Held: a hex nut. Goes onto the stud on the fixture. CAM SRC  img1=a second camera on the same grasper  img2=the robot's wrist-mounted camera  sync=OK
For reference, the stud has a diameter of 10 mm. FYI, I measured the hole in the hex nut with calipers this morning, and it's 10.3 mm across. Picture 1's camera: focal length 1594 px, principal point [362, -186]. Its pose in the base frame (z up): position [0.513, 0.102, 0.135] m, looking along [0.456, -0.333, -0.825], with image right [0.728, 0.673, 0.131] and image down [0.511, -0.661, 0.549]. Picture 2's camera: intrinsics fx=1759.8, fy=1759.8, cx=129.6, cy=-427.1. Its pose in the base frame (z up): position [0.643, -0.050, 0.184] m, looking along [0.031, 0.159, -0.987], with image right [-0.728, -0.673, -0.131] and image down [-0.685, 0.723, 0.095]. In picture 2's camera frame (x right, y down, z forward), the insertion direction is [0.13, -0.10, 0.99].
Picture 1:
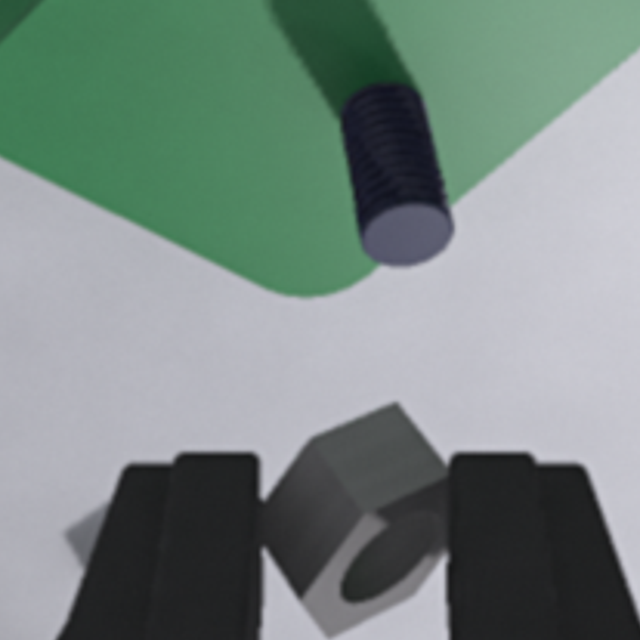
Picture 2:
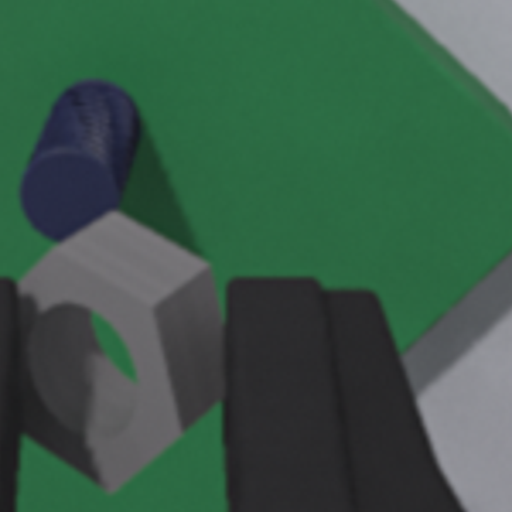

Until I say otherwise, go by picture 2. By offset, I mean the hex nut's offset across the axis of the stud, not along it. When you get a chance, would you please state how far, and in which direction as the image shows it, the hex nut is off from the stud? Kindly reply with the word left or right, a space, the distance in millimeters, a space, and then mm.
right 9.4 mm

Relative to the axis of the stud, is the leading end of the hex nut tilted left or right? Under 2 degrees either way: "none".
right

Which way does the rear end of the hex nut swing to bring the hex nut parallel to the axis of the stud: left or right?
right

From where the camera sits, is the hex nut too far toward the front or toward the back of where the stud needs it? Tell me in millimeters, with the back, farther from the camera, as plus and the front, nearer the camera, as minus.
-4.5 mm
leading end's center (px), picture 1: [335, 480]
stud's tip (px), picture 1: [407, 236]
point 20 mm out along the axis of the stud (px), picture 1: [441, 406]
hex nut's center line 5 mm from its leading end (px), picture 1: [367, 525]
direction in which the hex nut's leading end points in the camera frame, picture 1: [-0.56, -0.48, 0.68]
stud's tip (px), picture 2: [68, 198]
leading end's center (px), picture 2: [143, 324]
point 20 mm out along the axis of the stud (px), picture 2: [28, 304]
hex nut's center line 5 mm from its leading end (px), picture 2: [108, 351]
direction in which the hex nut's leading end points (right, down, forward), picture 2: [0.56, -0.06, 0.83]
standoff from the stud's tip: 25.0 mm
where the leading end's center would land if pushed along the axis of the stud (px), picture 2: [176, 187]
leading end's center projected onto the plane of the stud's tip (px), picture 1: [306, 258]
